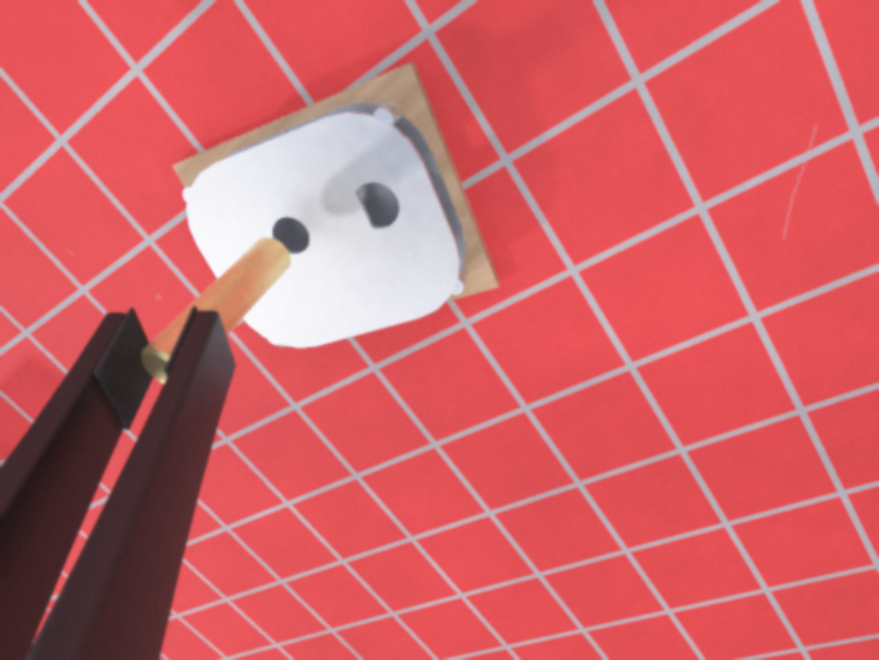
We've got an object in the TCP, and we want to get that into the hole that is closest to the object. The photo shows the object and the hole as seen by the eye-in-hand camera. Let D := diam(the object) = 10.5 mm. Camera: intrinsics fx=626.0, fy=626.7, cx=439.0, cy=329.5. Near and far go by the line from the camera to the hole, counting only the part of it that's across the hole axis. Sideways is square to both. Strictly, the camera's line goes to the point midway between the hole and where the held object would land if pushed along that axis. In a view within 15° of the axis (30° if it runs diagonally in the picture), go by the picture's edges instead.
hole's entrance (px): (290, 235)
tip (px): (274, 252)
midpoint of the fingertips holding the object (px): (175, 336)
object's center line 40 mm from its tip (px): (174, 355)
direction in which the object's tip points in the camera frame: [0.35, -0.63, 0.70]
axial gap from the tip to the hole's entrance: 11 mm
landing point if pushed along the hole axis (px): (290, 236)
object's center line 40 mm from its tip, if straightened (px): (194, 333)
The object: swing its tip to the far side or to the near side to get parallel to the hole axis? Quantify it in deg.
far side, 14°
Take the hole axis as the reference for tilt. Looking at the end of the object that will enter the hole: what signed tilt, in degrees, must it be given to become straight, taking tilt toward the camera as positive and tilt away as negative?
-14°
